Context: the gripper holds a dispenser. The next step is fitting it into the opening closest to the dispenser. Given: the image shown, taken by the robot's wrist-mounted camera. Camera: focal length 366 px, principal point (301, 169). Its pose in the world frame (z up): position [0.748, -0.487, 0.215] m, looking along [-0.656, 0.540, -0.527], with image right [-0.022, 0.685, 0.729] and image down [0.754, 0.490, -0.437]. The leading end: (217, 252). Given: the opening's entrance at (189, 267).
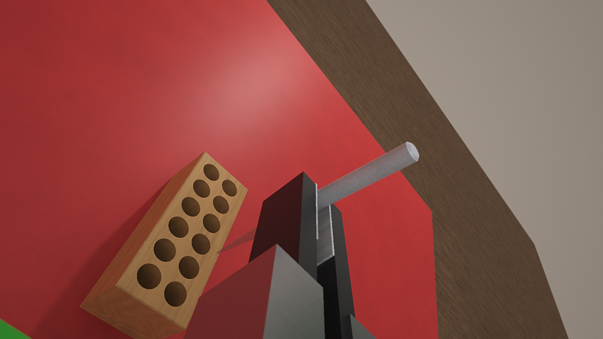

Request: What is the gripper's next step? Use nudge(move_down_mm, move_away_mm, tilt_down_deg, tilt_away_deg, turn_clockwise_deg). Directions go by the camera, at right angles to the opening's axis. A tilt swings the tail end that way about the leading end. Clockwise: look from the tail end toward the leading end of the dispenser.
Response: nudge(-0.2, 0.8, 0, 0, 0)
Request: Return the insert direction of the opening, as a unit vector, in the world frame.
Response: [0.00, 0.00, -1.00]
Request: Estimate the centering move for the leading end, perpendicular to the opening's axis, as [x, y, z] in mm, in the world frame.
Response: [-0.7, 0.4, 0.0]
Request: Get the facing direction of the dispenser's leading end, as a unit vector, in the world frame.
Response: [0.00, 0.00, -1.00]
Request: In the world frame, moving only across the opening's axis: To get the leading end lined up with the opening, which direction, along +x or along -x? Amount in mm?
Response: 0.7 mm -x
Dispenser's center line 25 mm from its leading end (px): (249, 236)
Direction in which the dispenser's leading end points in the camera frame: [-0.73, 0.44, 0.53]
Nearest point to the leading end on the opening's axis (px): (218, 252)
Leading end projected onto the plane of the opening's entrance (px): (188, 268)
